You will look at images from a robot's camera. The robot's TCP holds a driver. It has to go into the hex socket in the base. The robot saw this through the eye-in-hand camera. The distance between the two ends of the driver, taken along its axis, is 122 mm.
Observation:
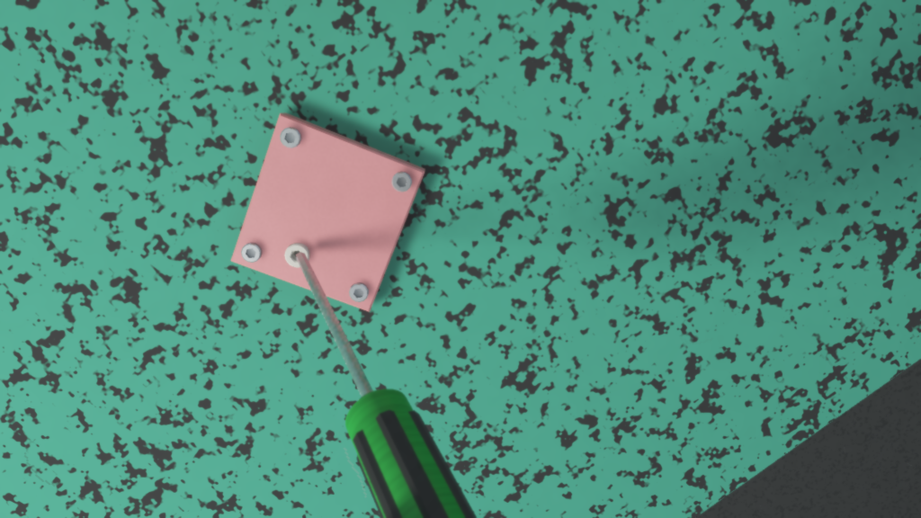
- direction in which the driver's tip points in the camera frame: [-0.43, -0.53, 0.73]
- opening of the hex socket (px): [296, 256]
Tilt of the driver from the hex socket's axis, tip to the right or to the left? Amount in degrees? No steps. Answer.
23 degrees left
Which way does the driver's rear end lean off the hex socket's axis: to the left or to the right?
right
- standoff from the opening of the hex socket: 3 mm
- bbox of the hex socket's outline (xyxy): [291, 250, 302, 261]
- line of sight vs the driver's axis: 35 degrees
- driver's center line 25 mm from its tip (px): [322, 302]
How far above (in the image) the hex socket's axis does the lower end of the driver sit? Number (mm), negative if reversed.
1
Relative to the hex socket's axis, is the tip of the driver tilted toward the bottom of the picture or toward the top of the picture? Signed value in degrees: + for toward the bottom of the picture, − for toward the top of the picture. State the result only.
-19
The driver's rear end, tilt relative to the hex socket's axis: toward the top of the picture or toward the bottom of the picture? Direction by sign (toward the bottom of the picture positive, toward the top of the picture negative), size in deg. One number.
19
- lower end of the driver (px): [300, 255]
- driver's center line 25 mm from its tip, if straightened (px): [282, 277]
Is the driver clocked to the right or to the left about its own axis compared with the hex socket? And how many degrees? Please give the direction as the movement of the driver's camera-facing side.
22 degrees left
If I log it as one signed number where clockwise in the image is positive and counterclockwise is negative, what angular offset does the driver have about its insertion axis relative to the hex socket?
-22°
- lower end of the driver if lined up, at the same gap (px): [295, 258]
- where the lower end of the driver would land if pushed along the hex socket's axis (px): [302, 253]
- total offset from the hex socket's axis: 2 mm
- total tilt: 31 degrees
